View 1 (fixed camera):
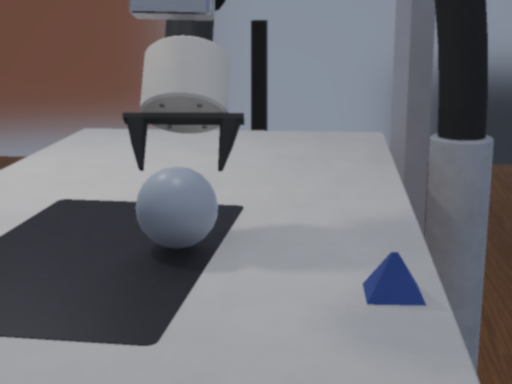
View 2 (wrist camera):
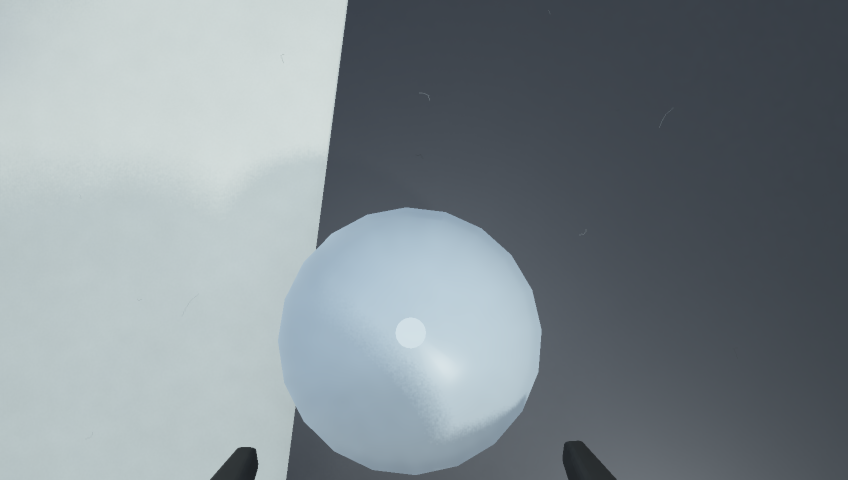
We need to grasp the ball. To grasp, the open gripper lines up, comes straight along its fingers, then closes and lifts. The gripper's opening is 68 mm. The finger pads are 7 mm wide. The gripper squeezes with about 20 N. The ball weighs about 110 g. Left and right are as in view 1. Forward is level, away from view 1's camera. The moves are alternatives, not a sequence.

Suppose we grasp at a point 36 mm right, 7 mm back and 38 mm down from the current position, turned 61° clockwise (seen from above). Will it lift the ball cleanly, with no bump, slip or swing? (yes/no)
no

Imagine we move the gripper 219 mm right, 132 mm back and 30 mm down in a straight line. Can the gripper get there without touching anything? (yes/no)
no

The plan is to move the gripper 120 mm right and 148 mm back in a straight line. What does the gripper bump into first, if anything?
The ball

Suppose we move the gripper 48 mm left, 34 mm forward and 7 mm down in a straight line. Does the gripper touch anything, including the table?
No

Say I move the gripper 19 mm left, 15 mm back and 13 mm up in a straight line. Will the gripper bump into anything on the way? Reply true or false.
false

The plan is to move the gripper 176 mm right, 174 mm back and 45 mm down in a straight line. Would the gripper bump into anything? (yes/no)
yes
